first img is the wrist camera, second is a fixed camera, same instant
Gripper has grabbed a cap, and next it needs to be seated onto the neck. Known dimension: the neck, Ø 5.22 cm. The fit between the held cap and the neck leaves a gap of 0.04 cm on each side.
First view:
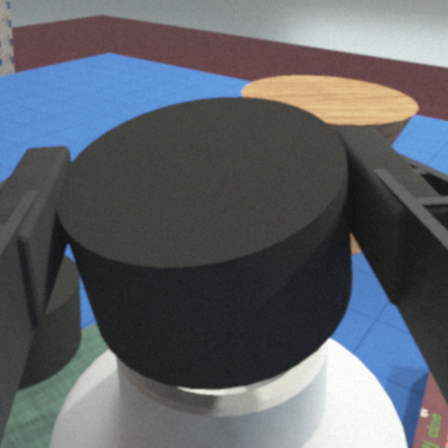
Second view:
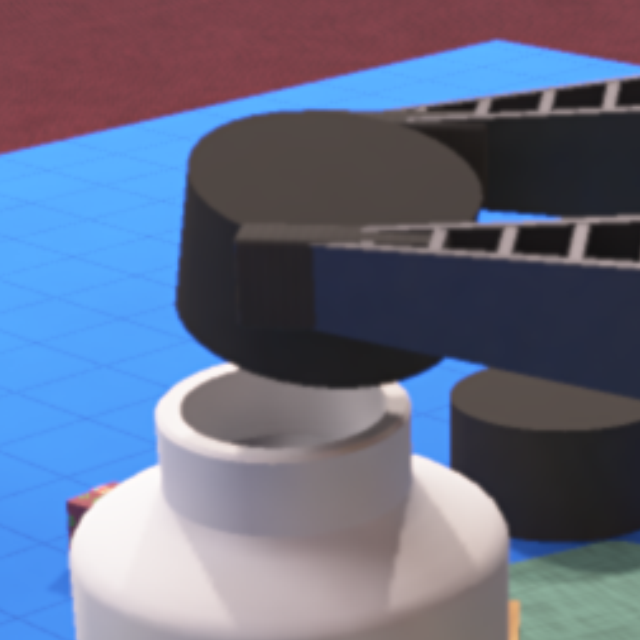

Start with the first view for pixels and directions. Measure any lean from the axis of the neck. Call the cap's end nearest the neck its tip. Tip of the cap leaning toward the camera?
No

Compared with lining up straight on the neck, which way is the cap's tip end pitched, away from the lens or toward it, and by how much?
Away from the lens, 9.8°

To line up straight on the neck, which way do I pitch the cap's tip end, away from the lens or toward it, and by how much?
Toward the lens, 9.8°

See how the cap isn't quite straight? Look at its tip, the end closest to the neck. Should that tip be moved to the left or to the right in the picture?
Left

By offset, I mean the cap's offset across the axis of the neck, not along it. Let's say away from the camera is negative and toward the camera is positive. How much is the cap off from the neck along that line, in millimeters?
+7.7 mm

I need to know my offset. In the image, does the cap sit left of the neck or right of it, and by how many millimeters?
Right of it, 0.6 mm
